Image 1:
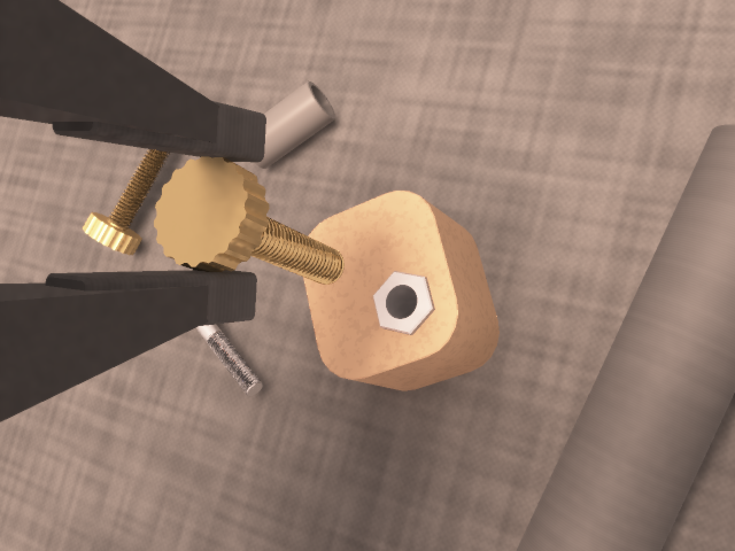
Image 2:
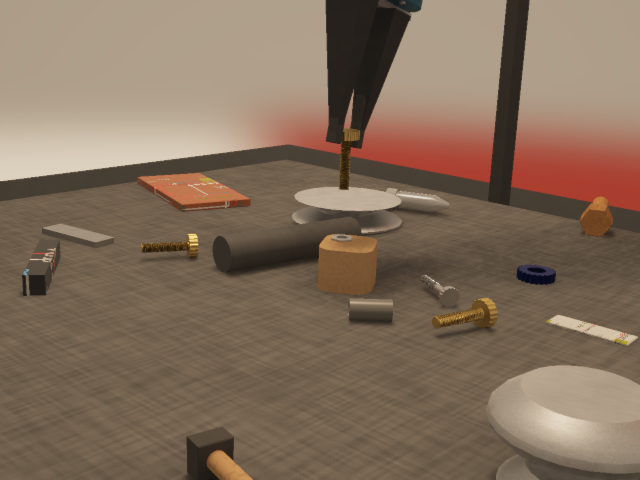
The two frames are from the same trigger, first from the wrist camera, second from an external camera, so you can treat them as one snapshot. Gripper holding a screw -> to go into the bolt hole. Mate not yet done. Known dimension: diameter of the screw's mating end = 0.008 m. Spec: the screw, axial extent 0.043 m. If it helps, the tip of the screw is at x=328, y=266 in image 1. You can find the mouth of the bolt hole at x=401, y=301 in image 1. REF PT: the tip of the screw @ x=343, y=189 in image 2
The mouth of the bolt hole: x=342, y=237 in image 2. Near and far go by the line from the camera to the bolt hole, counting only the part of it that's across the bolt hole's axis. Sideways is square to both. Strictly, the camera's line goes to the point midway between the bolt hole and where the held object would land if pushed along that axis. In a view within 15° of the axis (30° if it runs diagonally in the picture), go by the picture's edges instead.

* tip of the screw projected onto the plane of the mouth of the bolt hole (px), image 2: x=341, y=237
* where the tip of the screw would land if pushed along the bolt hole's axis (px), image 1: x=401, y=299
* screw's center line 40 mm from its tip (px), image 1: x=211, y=215

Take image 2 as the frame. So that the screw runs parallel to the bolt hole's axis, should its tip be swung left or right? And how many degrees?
0°

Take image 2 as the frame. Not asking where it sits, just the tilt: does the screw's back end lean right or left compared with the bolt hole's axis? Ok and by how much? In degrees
0°

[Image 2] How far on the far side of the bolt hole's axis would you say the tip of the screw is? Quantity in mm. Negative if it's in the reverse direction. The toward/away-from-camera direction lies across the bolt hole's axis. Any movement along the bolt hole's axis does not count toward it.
-0.6
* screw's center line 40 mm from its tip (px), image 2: x=346, y=134
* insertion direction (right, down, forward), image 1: [0.46, 0.21, 0.87]
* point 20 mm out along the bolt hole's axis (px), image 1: x=364, y=285

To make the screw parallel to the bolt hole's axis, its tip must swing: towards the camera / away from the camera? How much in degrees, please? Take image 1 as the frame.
0°
